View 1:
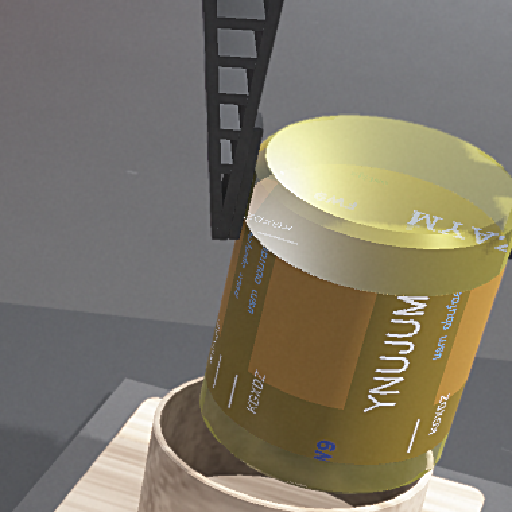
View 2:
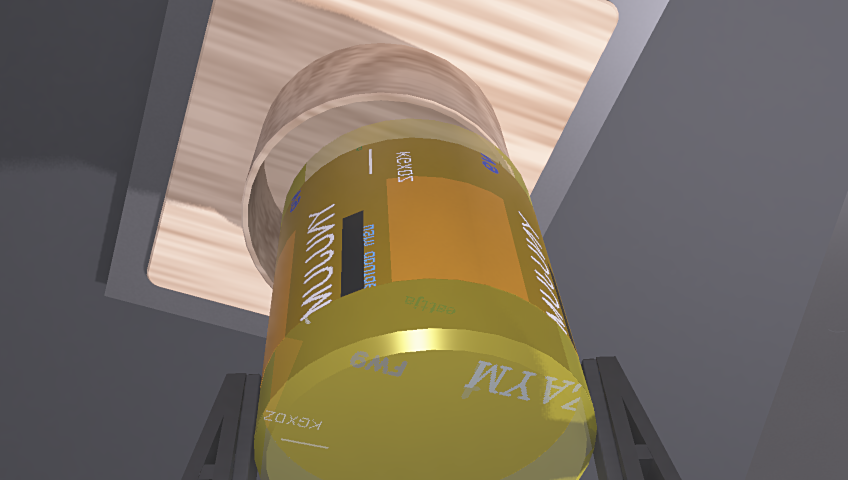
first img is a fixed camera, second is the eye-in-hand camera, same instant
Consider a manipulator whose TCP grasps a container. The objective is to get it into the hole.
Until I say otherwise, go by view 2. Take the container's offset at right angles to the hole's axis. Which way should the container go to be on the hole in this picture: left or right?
left
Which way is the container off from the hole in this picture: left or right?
right
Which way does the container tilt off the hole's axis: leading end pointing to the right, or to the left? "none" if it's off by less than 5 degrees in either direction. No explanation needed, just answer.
none
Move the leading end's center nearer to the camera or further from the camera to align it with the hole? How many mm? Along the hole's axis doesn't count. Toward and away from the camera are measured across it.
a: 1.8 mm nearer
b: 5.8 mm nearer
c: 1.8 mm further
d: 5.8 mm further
c
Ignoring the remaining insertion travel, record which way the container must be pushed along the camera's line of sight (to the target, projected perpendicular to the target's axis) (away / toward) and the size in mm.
Away, 1.8 mm
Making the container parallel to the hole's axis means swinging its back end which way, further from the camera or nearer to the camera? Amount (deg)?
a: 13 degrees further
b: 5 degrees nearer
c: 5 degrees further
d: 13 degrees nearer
b
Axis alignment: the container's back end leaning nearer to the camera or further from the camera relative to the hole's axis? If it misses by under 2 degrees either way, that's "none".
further
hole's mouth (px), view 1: [291, 436]
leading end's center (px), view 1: [318, 425]
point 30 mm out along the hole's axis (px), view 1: [318, 314]
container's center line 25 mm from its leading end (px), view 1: [345, 329]
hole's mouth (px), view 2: [382, 225]
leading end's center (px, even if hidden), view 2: [407, 223]
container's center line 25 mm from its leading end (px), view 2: [414, 301]
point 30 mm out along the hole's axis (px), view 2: [382, 308]
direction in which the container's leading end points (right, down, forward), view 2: [-0.07, -0.61, 0.79]
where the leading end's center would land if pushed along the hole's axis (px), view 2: [407, 217]
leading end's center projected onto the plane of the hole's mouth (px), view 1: [316, 435]
